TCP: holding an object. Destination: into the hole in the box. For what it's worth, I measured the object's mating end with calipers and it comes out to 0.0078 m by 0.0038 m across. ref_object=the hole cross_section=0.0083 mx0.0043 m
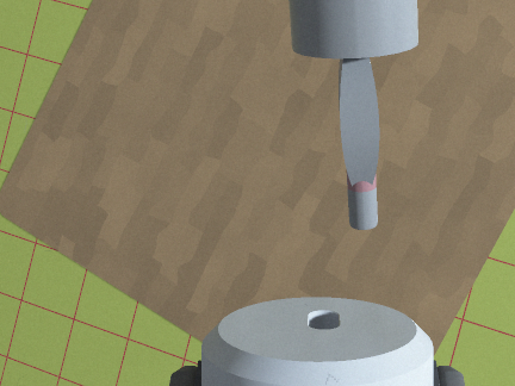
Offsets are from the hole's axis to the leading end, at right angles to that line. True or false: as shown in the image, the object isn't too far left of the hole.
True
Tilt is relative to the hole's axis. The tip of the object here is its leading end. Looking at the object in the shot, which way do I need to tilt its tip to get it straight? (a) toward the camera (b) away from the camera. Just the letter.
a
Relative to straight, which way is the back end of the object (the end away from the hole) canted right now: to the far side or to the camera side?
Camera side
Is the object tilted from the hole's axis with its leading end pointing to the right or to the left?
right
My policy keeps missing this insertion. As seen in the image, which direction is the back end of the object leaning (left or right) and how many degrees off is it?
Left, 3 degrees
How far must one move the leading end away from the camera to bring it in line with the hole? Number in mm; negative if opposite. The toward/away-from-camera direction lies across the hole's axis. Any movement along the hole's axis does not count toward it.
5.1
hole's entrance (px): x=323, y=319
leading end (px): x=363, y=218
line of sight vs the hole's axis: 72°
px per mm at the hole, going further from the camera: 2.2
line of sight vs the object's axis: 66°
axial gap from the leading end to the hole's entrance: 15.5 mm
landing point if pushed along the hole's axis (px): x=362, y=331
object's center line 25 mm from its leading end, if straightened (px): x=364, y=33
